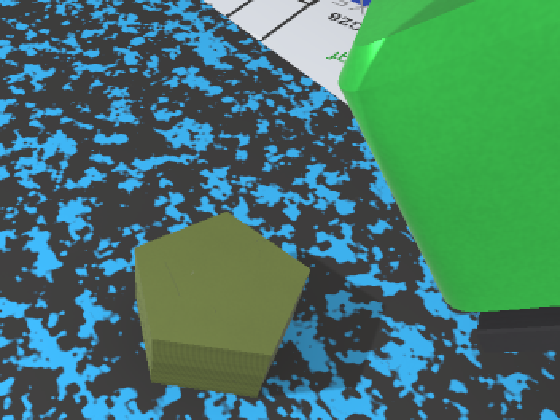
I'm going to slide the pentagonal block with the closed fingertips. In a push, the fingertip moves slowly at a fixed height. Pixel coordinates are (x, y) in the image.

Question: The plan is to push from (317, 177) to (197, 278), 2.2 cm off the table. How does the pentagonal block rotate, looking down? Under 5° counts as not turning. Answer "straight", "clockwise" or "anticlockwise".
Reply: anticlockwise
